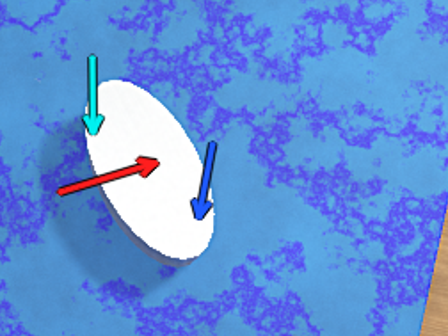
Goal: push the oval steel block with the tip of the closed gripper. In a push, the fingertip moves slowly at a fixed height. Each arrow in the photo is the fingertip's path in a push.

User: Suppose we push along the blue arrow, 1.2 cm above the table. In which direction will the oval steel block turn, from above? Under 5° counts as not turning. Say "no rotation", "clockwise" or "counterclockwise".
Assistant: clockwise

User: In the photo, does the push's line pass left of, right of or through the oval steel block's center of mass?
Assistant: Right of it

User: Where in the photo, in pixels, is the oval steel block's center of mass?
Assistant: (147, 177)

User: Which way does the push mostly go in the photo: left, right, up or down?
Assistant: down

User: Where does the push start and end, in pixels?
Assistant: From (212, 144) to (199, 216)
